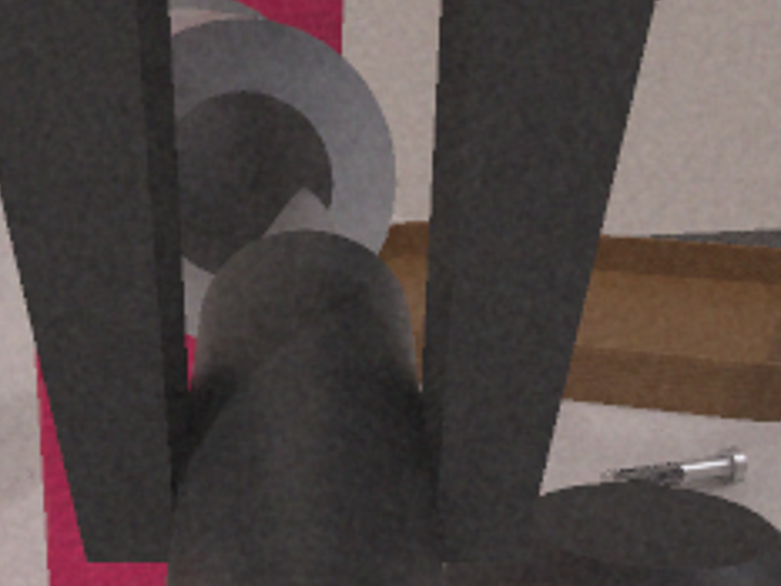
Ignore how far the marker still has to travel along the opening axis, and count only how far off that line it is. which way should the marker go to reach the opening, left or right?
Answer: left
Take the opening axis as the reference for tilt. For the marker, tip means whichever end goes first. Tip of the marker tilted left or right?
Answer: Right
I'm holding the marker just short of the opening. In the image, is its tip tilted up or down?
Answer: Up
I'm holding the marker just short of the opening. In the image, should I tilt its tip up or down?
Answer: Down
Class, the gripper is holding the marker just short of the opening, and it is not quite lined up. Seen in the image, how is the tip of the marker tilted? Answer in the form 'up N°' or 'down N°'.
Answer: up 14°
